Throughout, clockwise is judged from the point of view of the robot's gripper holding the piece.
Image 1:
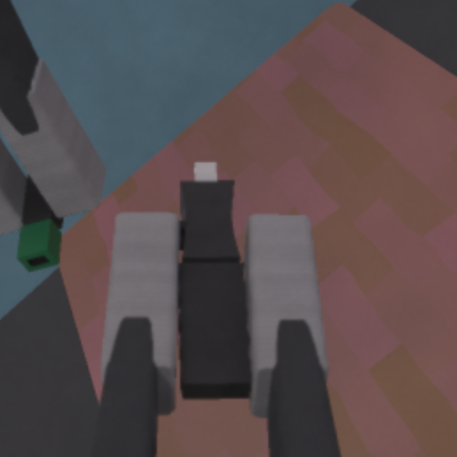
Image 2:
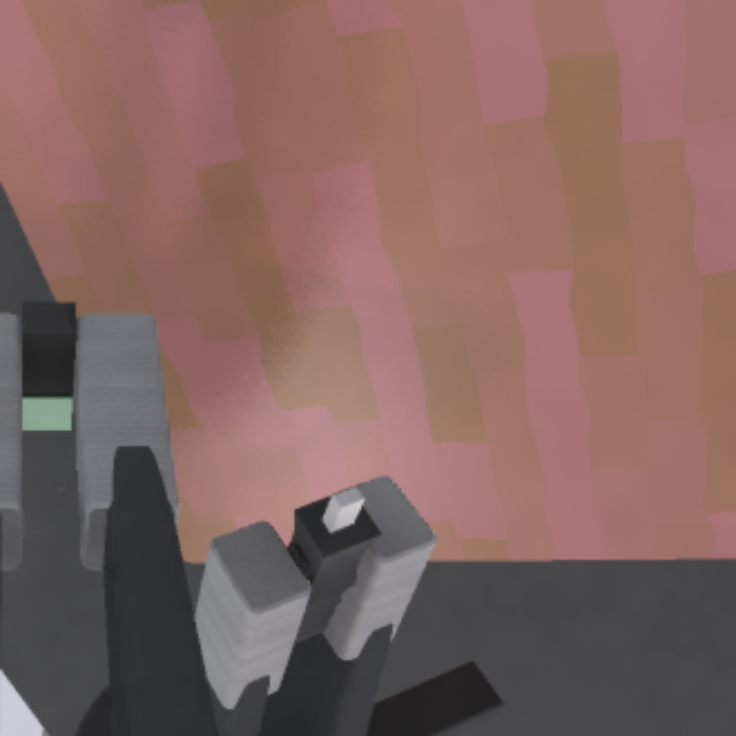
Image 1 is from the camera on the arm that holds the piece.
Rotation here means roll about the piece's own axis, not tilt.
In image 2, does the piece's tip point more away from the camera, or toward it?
Toward
